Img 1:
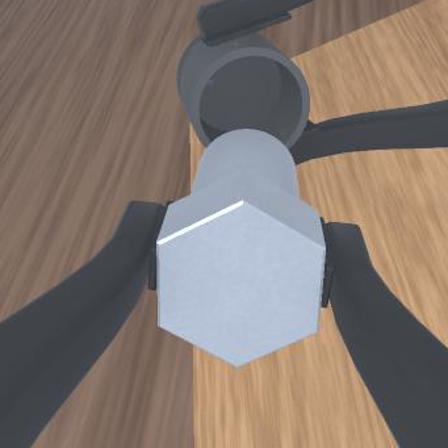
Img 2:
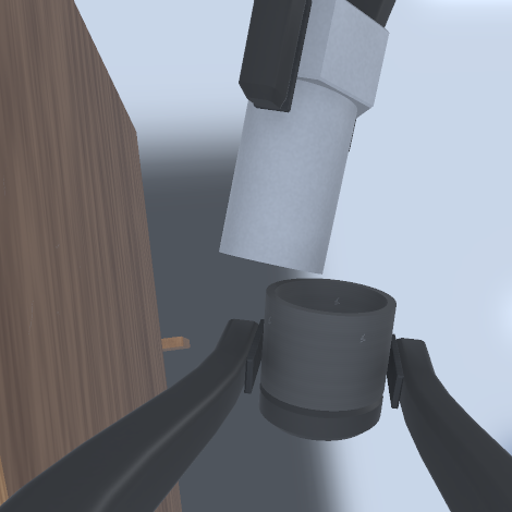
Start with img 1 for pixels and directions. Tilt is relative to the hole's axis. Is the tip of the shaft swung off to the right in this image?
Yes.
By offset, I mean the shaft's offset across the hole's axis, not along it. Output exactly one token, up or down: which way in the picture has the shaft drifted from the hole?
down
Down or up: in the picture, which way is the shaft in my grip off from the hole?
down
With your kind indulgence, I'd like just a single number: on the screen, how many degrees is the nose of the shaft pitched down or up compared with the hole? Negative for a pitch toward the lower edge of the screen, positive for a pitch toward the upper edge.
-3°
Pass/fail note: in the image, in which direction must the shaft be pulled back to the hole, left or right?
Right
